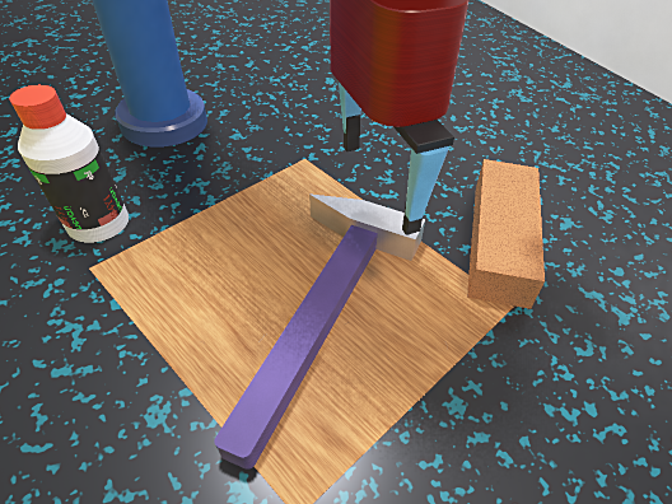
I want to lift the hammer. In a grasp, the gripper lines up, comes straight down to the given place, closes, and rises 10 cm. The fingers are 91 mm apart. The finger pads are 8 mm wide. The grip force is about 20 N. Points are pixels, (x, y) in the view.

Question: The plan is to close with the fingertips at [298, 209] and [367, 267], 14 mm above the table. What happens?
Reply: It's held firmly, and lifts cleanly.
